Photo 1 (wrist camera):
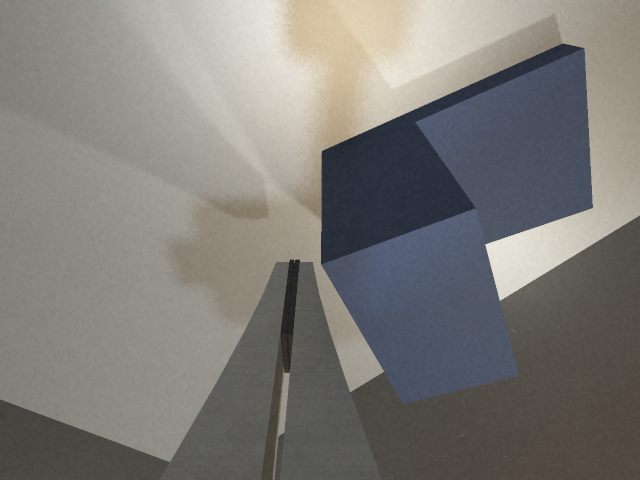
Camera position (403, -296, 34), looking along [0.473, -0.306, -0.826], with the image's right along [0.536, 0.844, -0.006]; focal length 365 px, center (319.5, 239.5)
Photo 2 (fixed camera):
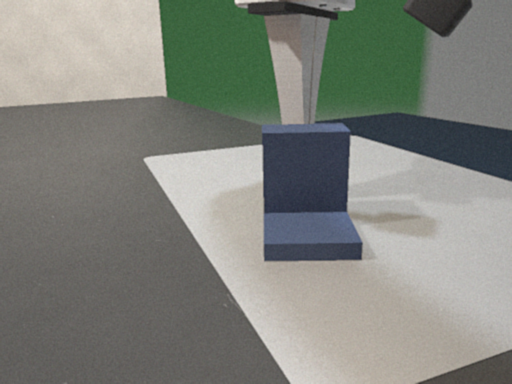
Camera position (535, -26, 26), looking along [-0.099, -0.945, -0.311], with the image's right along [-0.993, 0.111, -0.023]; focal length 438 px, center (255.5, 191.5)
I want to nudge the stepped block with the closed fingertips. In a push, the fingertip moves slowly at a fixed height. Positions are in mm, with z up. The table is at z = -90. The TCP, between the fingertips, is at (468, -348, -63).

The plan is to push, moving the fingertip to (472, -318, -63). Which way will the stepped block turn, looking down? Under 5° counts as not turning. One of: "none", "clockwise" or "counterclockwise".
none

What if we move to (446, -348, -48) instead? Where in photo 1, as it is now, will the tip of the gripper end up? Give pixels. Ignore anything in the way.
(248, 260)

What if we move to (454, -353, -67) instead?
(260, 249)

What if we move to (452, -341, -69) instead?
(286, 228)

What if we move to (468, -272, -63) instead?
(514, 169)
